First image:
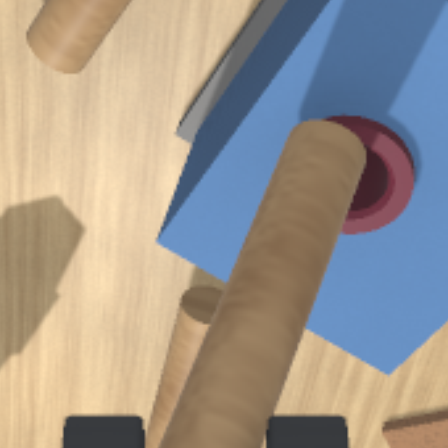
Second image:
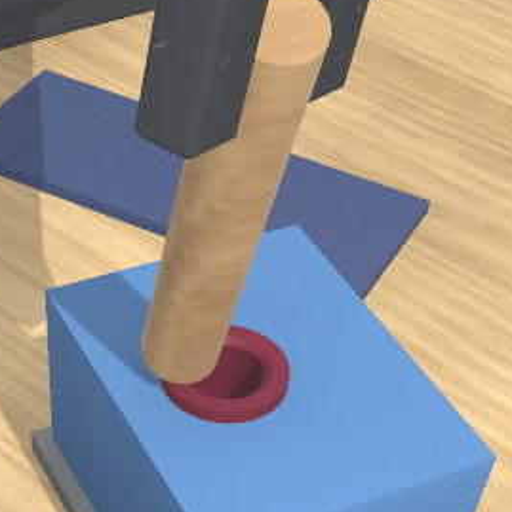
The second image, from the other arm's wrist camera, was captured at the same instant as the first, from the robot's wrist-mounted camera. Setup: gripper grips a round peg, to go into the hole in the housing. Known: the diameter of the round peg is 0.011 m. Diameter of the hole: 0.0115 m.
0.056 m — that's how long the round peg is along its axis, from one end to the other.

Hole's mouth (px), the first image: (346, 181)
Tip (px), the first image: (326, 149)
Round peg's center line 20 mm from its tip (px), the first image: (281, 264)
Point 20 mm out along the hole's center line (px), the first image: (329, 271)
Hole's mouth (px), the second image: (225, 367)
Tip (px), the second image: (179, 350)
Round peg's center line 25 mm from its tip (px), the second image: (214, 232)
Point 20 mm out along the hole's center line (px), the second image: (238, 247)
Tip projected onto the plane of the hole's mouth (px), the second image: (178, 360)
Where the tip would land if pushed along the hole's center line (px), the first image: (328, 142)
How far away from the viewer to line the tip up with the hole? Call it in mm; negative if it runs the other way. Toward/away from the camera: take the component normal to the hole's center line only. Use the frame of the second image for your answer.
-0.5
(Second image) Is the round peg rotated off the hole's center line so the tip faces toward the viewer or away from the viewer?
Away
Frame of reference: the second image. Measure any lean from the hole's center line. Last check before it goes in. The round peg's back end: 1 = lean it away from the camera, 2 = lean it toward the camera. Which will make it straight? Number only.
1
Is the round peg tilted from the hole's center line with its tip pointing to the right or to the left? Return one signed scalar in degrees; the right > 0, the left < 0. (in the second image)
-8
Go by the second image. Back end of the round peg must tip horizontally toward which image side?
Left
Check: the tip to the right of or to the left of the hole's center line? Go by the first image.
Left
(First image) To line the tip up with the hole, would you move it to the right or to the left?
Right
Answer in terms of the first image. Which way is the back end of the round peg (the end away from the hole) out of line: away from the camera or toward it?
Away from the camera
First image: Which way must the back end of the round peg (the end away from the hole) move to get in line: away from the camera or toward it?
Toward it
